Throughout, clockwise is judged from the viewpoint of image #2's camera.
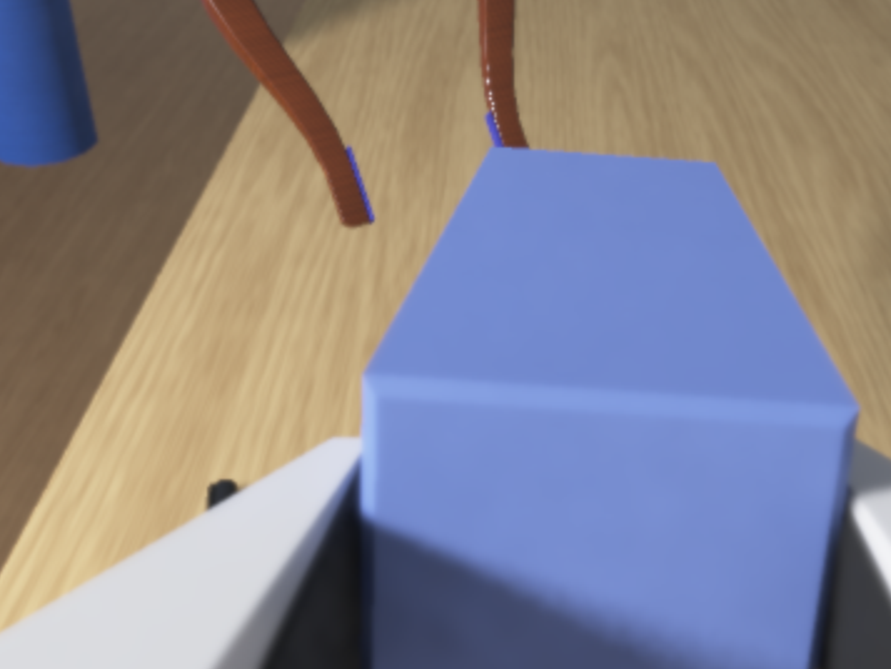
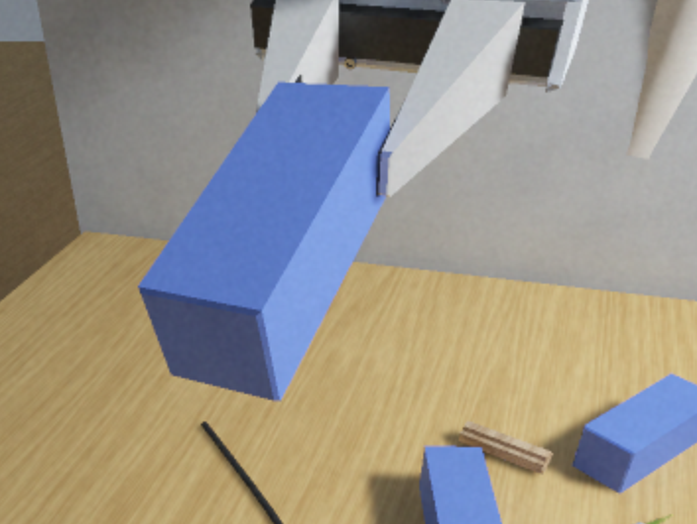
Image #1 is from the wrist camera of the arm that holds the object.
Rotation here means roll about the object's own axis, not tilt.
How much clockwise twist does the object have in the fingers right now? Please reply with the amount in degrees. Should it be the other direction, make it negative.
-4
